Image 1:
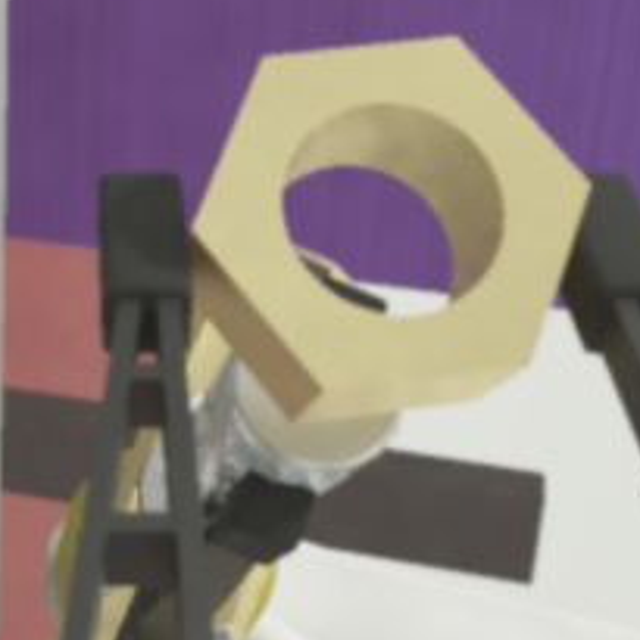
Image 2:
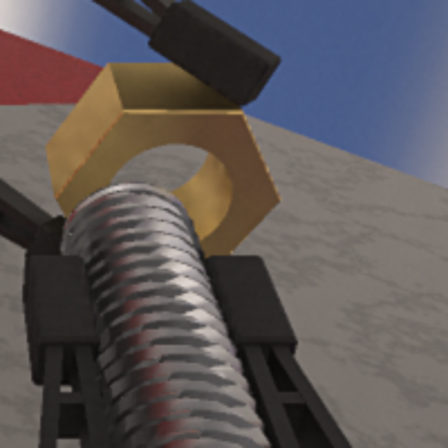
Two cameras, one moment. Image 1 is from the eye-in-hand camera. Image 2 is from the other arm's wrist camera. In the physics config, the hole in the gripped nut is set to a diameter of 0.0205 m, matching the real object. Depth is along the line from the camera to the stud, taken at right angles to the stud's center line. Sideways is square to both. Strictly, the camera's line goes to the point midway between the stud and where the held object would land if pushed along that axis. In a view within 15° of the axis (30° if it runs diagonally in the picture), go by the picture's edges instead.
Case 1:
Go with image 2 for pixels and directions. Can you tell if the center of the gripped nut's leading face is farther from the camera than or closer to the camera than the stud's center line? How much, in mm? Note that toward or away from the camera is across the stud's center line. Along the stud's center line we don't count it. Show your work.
Image 2: leading end at x=168, y=199, stud at x=125, y=234
Image 1: leading end at x=353, y=259, stud at x=320, y=380
Let g be the gap along the axis, d the offset away from image 2's camera, and s the offset to the right in image 2
s ≈ 7.8 mm
In image 2 it looks 3.7 mm out along the axis: 0.58 g - 0.81 d + 0.03 s = 3.7
In image 1 it looks -5.9 mm across the axis (right is positive): -1.0 d - 0.01 s = -5.9
Solving: g = 14.1 mm, d = 5.8 mm
=> 5.8 mm farther
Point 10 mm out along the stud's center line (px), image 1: x=339, y=360
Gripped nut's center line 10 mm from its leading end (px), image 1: x=375, y=229
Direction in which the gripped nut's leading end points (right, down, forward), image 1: [-0.02, 0.31, 0.95]
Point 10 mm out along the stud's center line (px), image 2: x=116, y=198
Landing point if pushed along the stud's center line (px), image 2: x=184, y=249
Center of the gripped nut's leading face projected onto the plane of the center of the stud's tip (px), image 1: x=325, y=294

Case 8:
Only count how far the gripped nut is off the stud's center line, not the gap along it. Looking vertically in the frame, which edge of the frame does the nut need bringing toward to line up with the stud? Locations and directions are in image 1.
The bottom edge

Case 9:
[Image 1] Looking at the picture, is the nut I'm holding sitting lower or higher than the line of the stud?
higher
